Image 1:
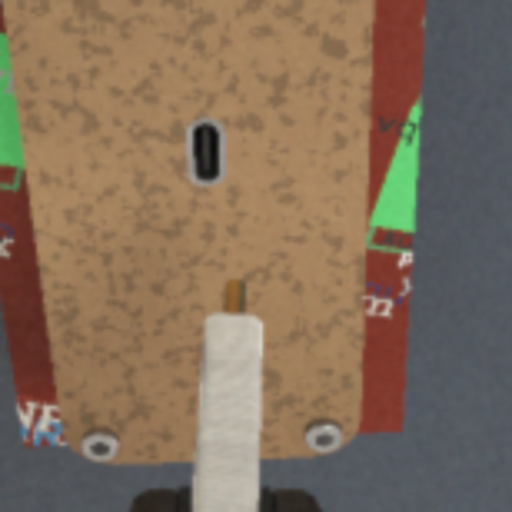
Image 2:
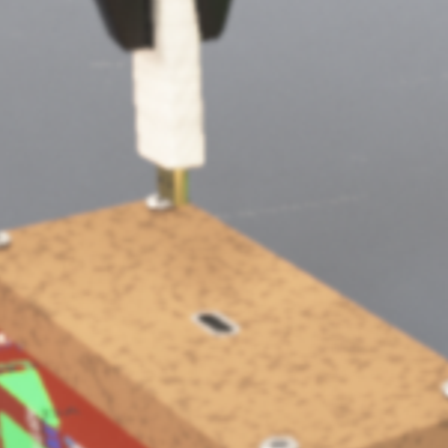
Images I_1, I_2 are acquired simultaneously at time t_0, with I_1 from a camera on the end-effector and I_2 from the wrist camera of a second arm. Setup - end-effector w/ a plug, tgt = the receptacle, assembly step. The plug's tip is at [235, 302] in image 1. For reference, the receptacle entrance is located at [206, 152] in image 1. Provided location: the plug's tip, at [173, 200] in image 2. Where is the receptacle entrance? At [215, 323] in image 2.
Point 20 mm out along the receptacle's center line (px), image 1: [211, 260]
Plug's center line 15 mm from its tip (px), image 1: [229, 412]
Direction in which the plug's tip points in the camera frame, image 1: [0.08, -0.55, 0.83]
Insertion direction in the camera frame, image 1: [-0.01, -0.49, 0.87]
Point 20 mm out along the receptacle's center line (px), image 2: [205, 213]
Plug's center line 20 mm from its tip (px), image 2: [167, 80]
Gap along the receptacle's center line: 21 mm
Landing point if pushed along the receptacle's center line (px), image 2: [185, 315]
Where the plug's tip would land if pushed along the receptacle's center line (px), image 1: [227, 187]
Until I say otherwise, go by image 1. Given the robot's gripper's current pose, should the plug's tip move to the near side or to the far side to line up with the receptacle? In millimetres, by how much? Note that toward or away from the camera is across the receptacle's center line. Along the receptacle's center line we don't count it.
6 mm to the near side
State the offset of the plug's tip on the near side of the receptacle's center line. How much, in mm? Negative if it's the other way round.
-6
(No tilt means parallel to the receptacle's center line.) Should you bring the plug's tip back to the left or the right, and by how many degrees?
The left, 4.9°
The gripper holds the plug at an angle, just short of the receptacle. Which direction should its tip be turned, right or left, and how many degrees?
Left, 4.9 degrees
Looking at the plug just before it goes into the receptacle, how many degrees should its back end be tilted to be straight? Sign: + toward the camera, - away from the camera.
+3.8°
